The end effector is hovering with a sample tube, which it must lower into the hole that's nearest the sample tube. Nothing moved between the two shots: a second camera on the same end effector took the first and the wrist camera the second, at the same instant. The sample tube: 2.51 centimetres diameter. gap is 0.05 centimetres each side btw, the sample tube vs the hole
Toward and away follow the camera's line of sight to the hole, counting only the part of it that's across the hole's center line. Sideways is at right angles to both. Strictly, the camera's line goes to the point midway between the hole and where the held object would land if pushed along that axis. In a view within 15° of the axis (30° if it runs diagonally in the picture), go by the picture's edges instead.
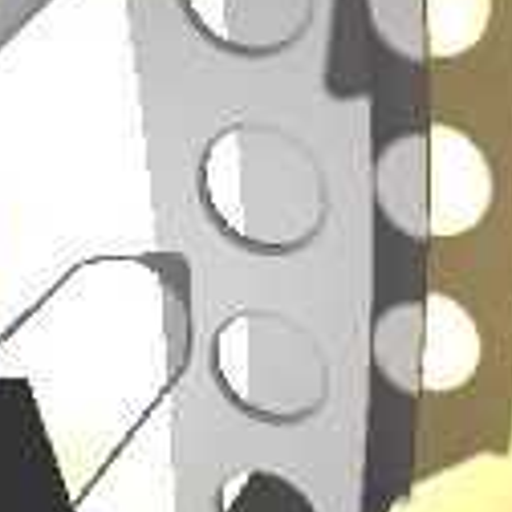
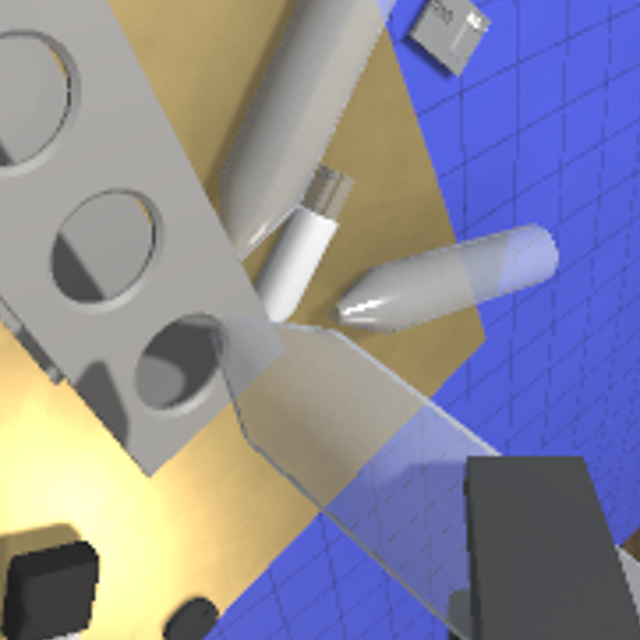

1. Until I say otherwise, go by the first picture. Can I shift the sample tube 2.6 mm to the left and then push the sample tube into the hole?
No. That move goes the wrong way. Tilt the sample tube's back end 2.1° further from the camera, pivoting on its leading end. Move the sample tube 2.6 mm to the right. Then push it straight in.
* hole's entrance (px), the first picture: (261, 191)
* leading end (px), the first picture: (174, 267)
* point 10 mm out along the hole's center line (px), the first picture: (244, 210)
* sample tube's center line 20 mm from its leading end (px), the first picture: (127, 320)
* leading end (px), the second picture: (224, 330)
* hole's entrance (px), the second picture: (107, 252)
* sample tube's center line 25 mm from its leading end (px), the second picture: (307, 399)
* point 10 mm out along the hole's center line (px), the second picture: (132, 270)
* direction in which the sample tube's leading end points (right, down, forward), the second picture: [-0.65, -0.56, 0.51]
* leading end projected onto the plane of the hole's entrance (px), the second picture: (118, 251)
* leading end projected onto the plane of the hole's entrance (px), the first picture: (251, 182)
